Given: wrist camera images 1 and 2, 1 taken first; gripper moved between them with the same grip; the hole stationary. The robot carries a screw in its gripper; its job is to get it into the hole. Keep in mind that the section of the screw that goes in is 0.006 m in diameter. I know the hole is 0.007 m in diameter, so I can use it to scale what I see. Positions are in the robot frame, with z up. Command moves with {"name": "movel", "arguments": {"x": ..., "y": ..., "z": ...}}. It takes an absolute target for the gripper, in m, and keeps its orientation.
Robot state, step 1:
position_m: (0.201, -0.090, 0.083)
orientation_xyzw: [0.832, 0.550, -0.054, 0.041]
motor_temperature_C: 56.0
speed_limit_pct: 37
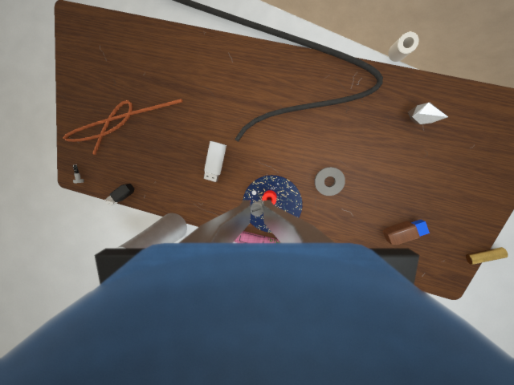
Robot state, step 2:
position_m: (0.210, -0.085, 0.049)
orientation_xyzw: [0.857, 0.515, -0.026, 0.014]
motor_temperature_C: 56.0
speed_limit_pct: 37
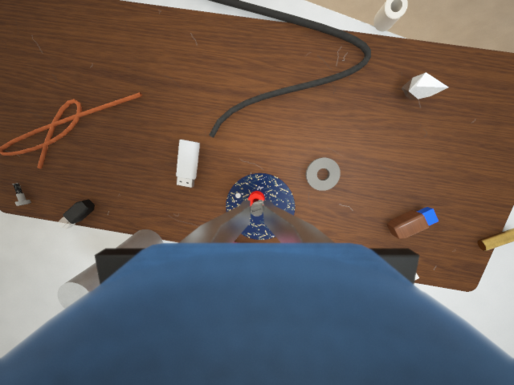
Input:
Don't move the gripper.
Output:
{"name": "movel", "arguments": {"x": 0.210, "y": -0.085, "z": 0.049}}
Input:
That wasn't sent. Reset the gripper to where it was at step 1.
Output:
{"name": "movel", "arguments": {"x": 0.201, "y": -0.090, "z": 0.083}}
